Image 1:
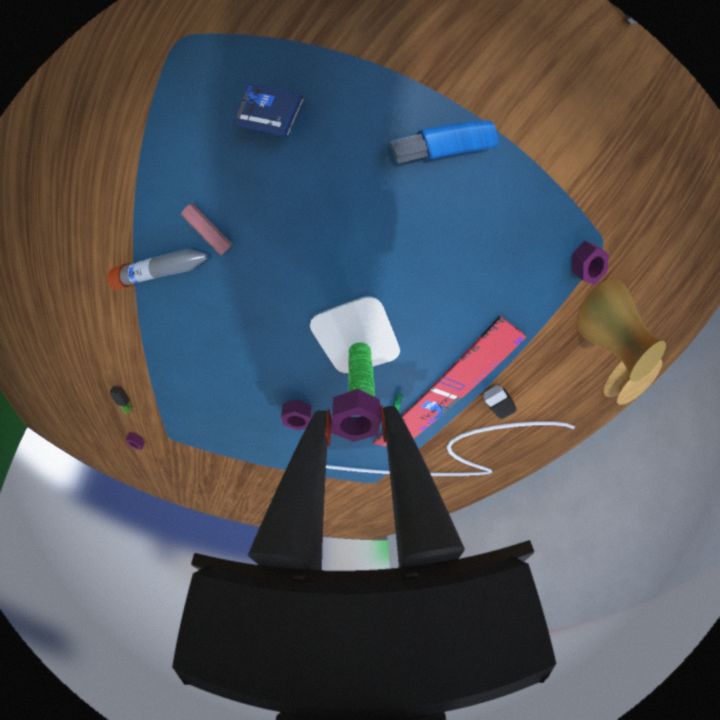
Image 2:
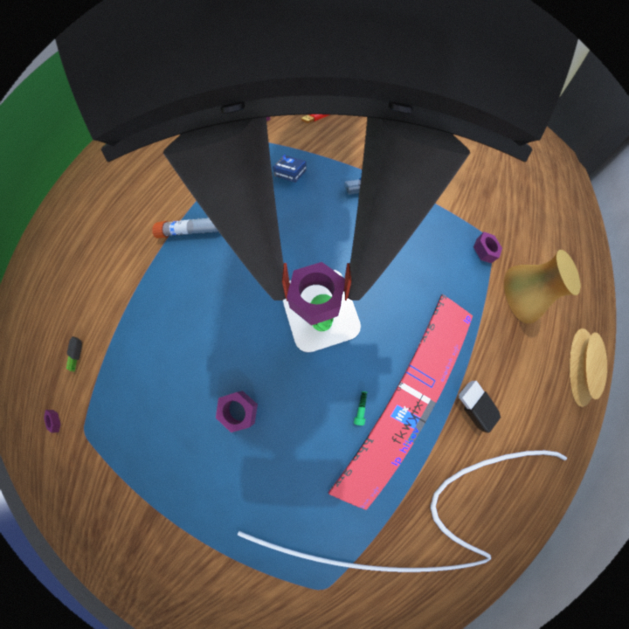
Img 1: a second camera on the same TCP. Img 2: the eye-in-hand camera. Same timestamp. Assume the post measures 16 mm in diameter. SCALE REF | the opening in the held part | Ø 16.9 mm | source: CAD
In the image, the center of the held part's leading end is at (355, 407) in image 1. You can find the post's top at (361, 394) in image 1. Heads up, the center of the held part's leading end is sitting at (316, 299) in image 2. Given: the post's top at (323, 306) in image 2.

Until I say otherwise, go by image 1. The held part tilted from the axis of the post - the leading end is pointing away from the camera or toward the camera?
Away

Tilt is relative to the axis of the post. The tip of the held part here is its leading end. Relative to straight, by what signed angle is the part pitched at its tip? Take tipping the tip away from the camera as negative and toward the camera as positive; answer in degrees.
-6°

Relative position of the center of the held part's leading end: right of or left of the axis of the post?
Left

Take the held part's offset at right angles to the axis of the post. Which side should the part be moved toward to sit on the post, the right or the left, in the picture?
right

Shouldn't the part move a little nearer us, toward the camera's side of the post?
No

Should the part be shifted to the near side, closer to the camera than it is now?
No
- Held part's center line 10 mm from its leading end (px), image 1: (355, 420)
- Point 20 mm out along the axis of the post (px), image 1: (363, 422)
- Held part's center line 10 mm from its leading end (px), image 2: (316, 291)
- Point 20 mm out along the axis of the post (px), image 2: (324, 295)
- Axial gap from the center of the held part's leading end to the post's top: 10 mm
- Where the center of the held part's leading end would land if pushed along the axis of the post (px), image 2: (316, 304)
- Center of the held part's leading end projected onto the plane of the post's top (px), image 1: (354, 394)

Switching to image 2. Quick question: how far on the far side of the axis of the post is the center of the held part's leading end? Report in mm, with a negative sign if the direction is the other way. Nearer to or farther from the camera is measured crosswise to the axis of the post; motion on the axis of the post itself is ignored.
1

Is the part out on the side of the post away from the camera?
Yes
